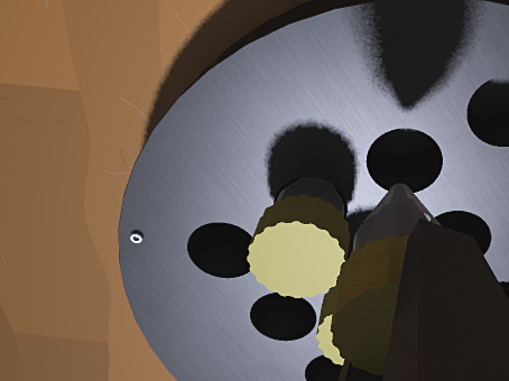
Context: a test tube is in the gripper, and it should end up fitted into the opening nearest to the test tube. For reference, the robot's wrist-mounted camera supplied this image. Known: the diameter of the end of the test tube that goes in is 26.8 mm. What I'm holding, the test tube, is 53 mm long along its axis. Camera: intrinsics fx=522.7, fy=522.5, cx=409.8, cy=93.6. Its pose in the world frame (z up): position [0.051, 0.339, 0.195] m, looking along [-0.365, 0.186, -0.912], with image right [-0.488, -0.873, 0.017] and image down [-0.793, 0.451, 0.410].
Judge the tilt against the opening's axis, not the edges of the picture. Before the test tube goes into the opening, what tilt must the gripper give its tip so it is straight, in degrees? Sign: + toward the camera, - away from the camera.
-3.8°

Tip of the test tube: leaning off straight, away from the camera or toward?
Toward

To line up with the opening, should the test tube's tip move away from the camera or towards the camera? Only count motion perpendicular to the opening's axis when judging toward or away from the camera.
Away

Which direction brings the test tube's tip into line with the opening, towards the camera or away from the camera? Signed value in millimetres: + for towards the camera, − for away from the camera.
-5

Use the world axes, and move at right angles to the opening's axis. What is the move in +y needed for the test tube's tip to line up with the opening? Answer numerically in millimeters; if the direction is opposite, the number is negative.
1

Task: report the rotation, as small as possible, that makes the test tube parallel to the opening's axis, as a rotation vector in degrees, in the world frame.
[1, 3, 0]

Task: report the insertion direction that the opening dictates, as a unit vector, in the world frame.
[0.00, 0.00, -1.00]

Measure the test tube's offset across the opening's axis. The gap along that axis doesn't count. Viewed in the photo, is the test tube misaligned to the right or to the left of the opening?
Left

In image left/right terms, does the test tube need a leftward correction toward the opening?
No

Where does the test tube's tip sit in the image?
(400, 191)

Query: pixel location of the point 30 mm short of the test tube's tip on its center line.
(400, 260)

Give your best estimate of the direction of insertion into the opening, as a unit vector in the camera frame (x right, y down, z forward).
[-0.02, -0.41, 0.91]

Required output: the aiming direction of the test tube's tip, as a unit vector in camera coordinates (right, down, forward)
[-0.02, -0.47, 0.88]

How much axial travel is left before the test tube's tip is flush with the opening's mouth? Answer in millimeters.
27 mm

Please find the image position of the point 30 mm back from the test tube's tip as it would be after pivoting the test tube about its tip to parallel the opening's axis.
(399, 255)

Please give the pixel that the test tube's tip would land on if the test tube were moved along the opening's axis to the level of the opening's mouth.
(400, 149)
